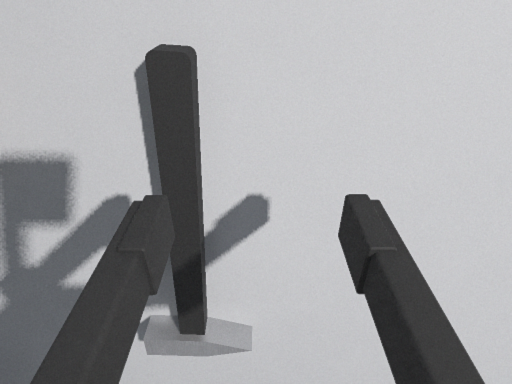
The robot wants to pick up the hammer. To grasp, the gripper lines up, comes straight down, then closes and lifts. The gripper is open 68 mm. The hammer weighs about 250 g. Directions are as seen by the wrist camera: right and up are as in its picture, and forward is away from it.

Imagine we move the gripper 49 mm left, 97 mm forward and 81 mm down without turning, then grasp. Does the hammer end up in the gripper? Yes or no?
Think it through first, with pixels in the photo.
Open fingertips: (139, 319) and (235, 318)
Their height above the table: 18 mm
Way in: clear.
Between the pads: nothing. They close 3 mm short of it.
Answer: No

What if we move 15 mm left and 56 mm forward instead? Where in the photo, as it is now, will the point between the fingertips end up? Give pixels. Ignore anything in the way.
(230, 209)

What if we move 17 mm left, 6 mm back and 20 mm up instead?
(212, 165)
